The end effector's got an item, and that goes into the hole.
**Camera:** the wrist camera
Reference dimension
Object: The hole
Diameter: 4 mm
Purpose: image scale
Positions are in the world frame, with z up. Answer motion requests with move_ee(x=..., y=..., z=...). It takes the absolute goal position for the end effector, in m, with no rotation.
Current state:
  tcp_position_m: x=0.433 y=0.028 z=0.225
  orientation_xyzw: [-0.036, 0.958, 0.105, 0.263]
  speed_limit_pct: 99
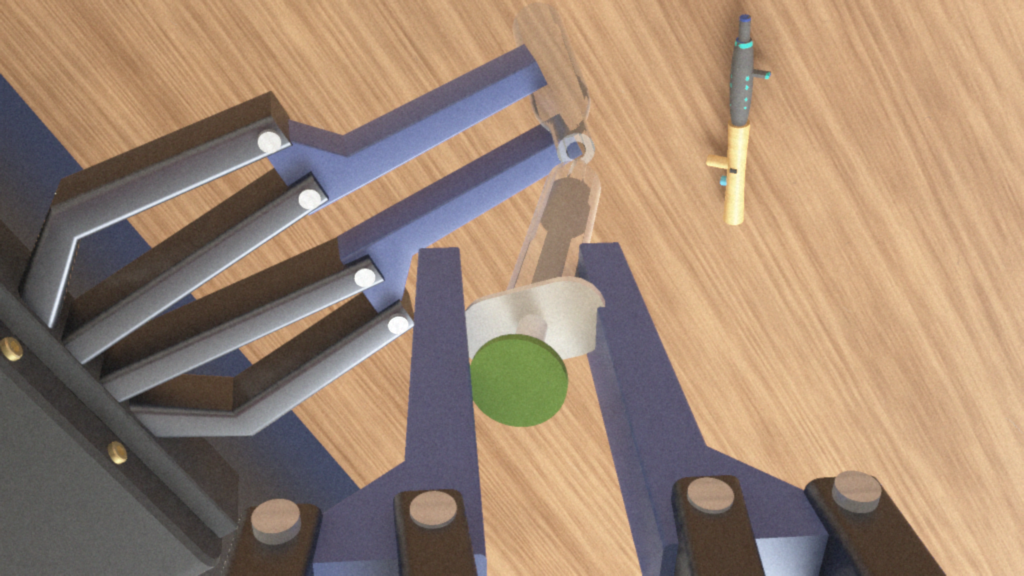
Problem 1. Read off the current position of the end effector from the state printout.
x=0.433 y=0.028 z=0.225
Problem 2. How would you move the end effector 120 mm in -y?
move_ee(x=0.433, y=-0.092, z=0.225)
